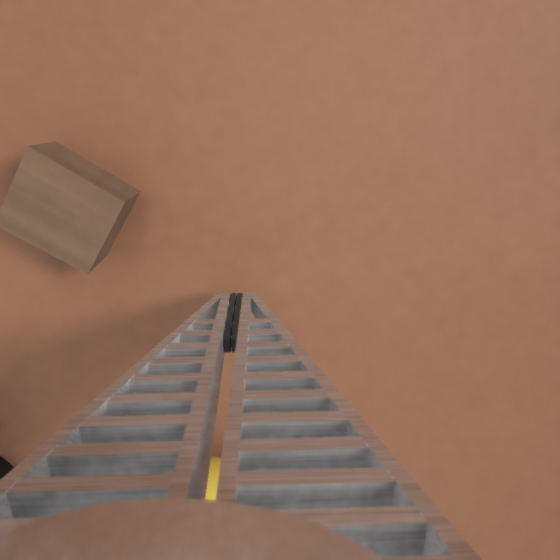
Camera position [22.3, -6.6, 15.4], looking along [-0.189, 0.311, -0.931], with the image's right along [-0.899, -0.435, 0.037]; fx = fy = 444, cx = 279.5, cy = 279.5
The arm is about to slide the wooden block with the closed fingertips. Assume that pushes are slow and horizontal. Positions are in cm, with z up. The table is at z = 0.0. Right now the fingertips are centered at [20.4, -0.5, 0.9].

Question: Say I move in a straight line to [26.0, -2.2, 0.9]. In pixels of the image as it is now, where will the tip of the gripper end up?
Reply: [98, 187]

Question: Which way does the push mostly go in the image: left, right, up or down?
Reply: left

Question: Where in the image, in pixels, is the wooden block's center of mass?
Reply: [71, 207]

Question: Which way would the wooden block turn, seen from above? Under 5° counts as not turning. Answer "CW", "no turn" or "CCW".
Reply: CCW

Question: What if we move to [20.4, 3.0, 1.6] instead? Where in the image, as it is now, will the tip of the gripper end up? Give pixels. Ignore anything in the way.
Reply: [197, 386]
